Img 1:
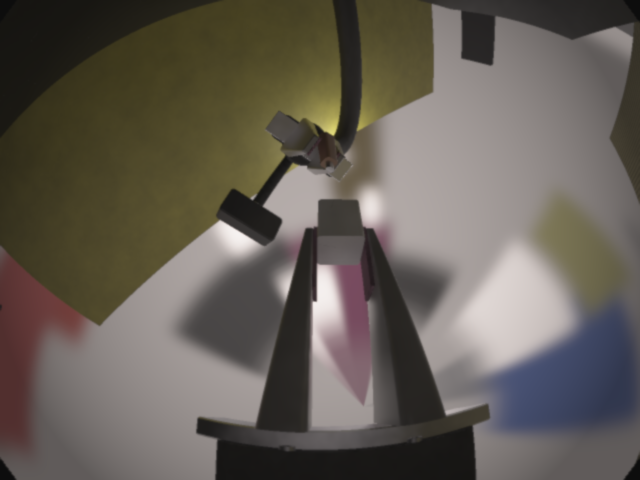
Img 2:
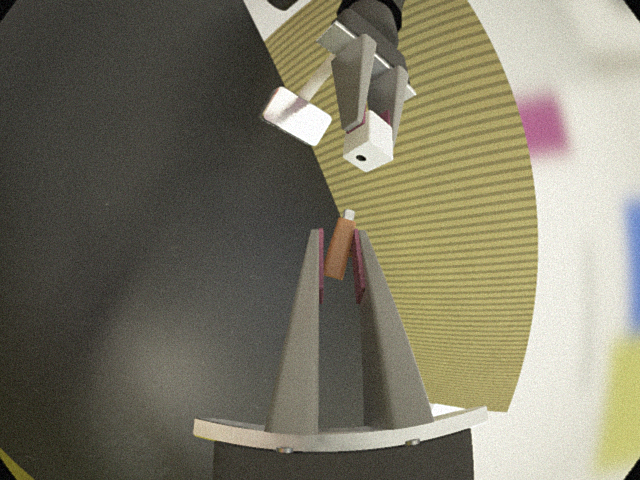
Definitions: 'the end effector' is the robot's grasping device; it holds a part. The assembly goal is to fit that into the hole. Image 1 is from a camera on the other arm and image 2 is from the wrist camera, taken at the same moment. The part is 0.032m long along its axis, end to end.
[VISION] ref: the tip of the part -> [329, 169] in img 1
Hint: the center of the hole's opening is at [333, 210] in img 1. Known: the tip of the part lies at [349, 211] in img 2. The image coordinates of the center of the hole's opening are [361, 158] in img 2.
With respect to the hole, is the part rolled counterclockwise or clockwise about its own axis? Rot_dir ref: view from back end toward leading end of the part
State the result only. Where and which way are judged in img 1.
Counterclockwise

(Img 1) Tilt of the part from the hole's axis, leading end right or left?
Right

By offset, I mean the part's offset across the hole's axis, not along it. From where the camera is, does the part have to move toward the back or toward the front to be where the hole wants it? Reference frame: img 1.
back

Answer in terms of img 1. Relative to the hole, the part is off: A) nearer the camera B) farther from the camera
A

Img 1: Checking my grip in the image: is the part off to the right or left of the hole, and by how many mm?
Left, 1.0 mm

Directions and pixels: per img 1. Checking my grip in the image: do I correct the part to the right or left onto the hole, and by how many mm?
Right, 1.0 mm

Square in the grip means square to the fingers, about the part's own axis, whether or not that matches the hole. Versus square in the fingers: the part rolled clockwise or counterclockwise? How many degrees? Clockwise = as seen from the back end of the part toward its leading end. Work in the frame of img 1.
Hard to tell from this view: probably between 6° clockwise and 22° counterclockwise. I'd look again from closer, or from another side.

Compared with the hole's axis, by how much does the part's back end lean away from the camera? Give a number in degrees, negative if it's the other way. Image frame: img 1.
-9

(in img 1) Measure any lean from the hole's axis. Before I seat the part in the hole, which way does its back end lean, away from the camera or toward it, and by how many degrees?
Toward the camera, by 9 degrees.
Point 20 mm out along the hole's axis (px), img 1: [332, 185]
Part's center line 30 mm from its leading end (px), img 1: [325, 140]
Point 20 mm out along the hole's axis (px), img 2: [358, 191]
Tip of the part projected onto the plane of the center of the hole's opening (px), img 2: [354, 159]
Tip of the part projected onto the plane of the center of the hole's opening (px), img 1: [331, 204]
